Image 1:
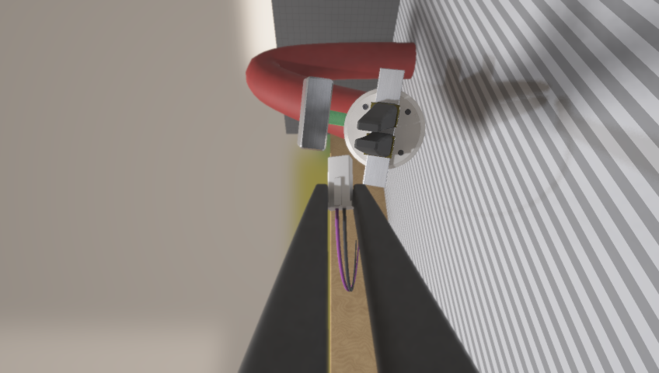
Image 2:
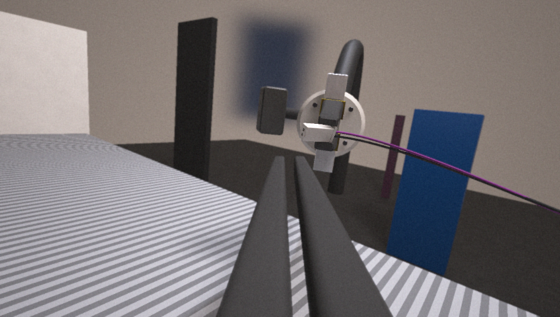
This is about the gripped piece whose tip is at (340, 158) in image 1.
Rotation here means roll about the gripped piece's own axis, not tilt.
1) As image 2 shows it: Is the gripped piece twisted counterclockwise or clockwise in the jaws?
Clockwise
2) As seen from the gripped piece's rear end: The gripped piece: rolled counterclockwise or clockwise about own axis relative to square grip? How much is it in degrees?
Counterclockwise, 18.4°
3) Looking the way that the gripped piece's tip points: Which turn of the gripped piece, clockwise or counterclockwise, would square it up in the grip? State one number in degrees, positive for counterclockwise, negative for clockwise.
-18.4
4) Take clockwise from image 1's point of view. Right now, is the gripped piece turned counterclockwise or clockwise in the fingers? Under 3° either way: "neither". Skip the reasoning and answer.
Counterclockwise
